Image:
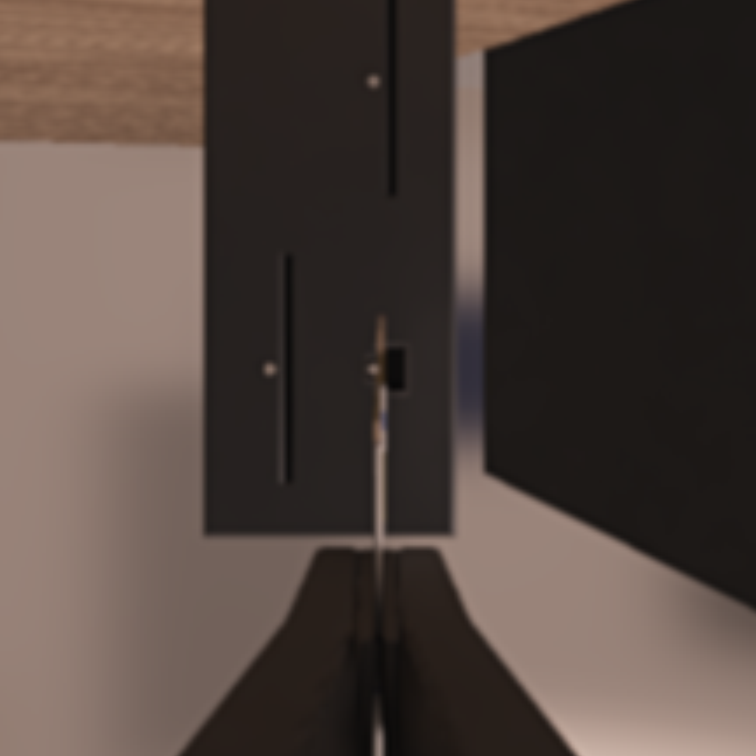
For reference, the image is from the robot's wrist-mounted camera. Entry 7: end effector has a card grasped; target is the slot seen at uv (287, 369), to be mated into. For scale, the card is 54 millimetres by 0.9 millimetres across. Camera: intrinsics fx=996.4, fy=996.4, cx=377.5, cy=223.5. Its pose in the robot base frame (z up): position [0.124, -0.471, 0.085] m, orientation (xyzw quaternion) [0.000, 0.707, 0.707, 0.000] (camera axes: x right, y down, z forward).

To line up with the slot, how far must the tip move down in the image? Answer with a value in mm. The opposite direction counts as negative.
-10.8

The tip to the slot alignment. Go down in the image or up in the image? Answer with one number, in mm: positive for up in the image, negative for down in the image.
10.8

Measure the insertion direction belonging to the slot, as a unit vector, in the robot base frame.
[0.00, 1.00, 0.00]

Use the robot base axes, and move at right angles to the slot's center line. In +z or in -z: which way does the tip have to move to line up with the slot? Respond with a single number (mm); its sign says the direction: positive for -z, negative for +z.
10.8

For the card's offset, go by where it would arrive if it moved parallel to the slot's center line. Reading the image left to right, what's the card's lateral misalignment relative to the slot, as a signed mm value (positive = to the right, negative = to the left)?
+22.6 mm

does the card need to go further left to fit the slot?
yes

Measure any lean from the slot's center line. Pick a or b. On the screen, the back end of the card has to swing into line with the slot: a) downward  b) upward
b

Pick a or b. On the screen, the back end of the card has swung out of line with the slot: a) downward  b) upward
a

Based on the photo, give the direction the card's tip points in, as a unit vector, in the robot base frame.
[-0.01, 1.00, -0.09]

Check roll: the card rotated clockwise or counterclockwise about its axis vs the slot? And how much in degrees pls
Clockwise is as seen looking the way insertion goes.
0.0 degrees

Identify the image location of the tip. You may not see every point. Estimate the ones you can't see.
(381, 442)

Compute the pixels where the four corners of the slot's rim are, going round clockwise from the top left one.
(283, 256), (291, 256), (291, 482), (283, 482)

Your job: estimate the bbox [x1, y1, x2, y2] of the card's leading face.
[379, 322, 383, 561]

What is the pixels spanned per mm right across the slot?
4.1

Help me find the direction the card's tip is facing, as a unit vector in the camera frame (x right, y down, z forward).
[0.01, -0.09, 1.00]

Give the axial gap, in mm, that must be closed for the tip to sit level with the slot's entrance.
Hard to tell from nearly end-on: about 14 to 39 mm. A look from the side would help.

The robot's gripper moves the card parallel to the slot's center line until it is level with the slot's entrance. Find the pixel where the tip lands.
(381, 413)

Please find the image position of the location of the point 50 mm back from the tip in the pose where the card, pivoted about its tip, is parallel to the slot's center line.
(382, 512)

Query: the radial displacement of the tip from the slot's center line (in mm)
25.1 mm

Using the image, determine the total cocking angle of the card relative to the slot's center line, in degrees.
5.2 degrees
